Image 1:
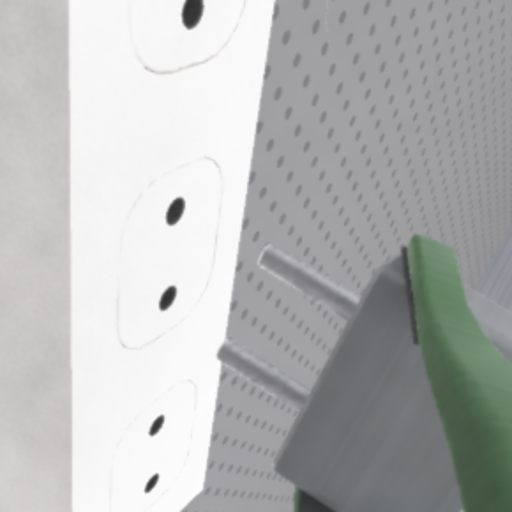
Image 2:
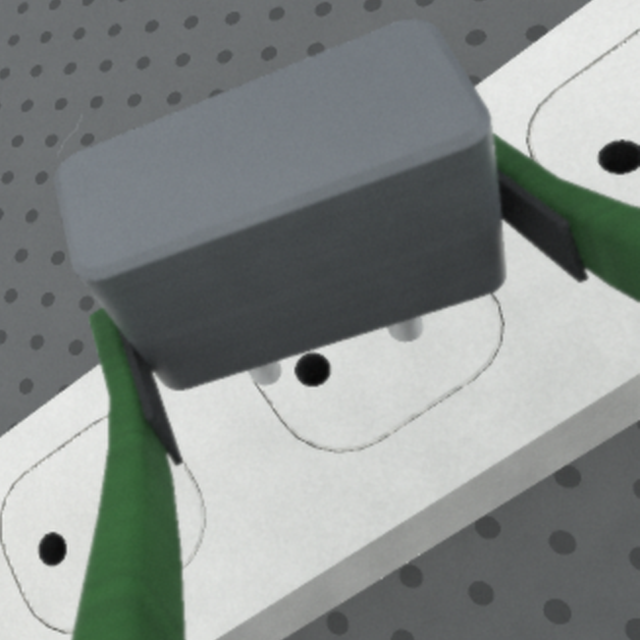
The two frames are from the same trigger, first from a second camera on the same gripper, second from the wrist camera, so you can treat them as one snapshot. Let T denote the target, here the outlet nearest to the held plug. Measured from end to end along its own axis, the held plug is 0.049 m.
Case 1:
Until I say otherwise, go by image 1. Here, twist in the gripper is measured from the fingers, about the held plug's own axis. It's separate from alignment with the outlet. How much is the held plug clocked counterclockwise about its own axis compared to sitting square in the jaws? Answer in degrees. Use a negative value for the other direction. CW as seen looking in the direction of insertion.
-8
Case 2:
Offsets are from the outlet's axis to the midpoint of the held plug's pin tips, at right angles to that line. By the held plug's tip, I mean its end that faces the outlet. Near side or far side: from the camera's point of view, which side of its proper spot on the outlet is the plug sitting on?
Near side
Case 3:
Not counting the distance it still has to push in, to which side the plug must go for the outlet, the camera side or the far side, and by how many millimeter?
To the far side, 9 mm.
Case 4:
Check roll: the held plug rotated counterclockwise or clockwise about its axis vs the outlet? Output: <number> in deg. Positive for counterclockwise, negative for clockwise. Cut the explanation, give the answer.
-15
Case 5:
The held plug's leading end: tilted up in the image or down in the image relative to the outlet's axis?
Up
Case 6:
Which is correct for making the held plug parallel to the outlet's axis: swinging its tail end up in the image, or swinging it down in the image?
Up
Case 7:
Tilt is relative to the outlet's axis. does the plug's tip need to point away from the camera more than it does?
yes
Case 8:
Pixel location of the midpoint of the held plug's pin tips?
[242, 302]
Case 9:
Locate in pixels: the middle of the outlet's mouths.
[171, 256]
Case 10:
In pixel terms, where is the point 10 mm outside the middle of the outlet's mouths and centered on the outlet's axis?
[215, 279]
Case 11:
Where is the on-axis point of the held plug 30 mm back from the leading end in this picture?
[393, 397]
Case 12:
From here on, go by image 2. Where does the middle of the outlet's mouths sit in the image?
[363, 334]
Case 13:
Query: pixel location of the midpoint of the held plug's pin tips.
[334, 351]
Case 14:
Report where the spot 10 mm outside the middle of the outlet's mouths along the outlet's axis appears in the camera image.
[347, 314]
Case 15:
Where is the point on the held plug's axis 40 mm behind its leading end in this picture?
[268, 194]
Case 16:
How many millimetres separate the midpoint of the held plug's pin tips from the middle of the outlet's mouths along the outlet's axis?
21 mm
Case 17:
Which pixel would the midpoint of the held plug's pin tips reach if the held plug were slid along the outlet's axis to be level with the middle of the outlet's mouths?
[371, 390]
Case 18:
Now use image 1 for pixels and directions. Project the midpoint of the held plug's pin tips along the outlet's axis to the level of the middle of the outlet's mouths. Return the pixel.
[145, 251]
